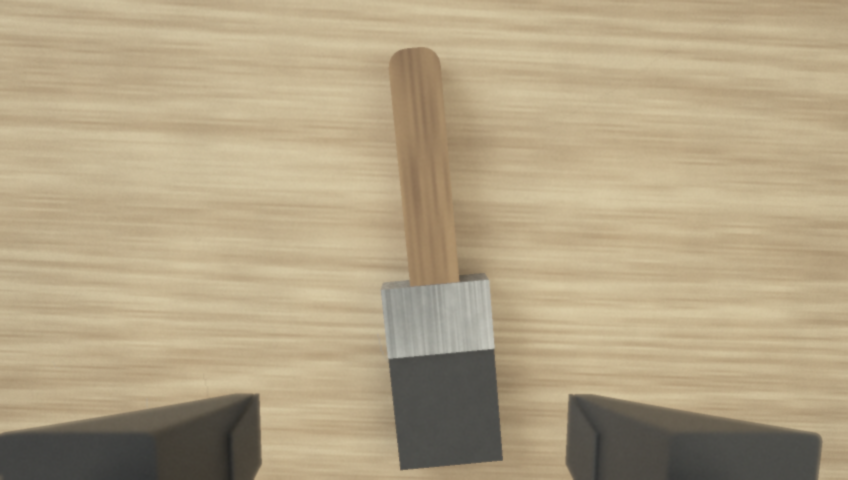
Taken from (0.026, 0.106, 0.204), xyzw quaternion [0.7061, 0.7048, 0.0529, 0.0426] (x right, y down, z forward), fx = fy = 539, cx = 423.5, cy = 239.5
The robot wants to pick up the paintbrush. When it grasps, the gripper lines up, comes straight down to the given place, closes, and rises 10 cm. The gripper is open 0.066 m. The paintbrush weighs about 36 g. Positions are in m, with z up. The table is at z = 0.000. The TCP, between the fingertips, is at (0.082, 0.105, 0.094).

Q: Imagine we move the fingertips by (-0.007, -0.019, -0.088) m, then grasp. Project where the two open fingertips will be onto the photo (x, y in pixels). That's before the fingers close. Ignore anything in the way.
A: (276, 296) and (452, 297)

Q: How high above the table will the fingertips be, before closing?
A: 0.006 m

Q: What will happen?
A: A finger hits the paintbrush on the way in.

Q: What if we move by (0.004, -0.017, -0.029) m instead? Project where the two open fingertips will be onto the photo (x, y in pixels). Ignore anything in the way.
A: (228, 389) and (473, 390)

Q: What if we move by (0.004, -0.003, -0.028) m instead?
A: (282, 391) and (527, 391)
